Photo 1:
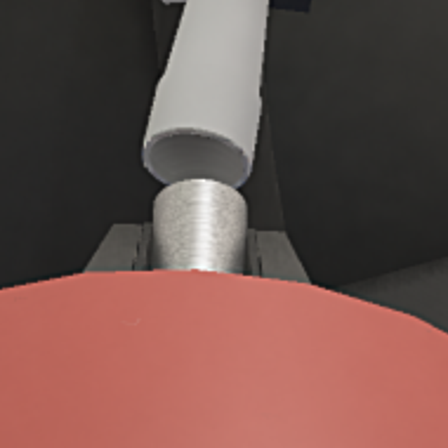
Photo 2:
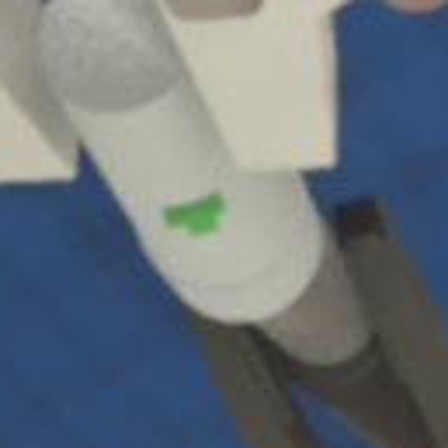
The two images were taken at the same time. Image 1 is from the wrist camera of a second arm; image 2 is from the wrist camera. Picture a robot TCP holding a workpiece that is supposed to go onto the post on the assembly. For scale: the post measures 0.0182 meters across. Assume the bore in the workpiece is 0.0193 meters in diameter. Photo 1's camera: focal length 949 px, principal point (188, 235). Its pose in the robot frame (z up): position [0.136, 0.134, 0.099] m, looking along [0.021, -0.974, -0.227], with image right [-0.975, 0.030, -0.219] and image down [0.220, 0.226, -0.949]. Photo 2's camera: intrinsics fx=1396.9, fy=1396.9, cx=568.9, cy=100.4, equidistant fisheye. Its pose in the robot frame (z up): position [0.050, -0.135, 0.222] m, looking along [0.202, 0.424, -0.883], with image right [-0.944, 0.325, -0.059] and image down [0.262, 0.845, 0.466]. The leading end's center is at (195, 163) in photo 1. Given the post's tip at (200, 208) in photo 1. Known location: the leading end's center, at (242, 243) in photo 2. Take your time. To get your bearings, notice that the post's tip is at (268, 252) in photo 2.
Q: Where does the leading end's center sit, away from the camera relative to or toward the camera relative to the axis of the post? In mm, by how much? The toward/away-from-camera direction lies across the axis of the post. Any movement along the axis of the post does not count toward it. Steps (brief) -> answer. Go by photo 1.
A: Photo 1: leading end at (195, 163), post at (200, 208)
Photo 2: leading end at (242, 243), post at (268, 252)
Let g be the gap along the axis, d the offset away from photo 1's camera, and s the offset to the right in photo 1
s ≈ -1.3 mm
In photo 1 it looks 9.0 mm out along the axis: 0.8 g - 0.61 d = 9.0
In photo 2 it looks 3.4 mm out along the axis: 0.41 g + 0.82 d - 0.39 s = 3.4
Solving: g = 10.1 mm, d = -1.5 mm
Final answer: toward, 1.5 mm
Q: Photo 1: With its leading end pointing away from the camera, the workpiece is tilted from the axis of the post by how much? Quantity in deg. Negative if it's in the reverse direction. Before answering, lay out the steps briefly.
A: Leading end at (195, 163)
30 mm back along its center line: (218, 52)
If it were straight, that would be at (201, 58)
The difference has a component of 7.5 px toward the camera
At about 3.38 px/mm, that's 7.5 / 3.38 = 2.2 mm
Its back end leans asin(2.2 / 30) = 4° that way, so its leading end points away from the camera
Final answer: 4
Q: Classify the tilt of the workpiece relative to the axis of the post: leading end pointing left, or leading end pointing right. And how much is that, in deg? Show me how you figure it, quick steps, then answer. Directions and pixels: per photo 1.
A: Leading end at (195, 163)
30 mm back along its center line: (218, 52)
If it were straight, that would be at (201, 58)
The difference has a component of 16.0 px right
At about 4.59 px/mm, that's 16.0 / 4.59 = 3.5 mm
Its back end leans asin(3.5 / 30) = 7° that way, so its leading end points left
Final answer: left, 7°
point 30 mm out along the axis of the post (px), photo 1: (205, 97)
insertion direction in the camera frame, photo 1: [-0.05, 0.81, -0.58]
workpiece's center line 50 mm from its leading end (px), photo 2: (162, 111)
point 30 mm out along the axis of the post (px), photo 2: (202, 179)
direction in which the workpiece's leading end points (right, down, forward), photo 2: [-0.05, 0.37, 0.93]
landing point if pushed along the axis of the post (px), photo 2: (262, 264)
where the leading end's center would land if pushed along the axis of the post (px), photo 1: (193, 203)
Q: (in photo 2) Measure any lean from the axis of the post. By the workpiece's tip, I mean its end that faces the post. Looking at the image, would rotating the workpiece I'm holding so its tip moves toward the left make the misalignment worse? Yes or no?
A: Yes
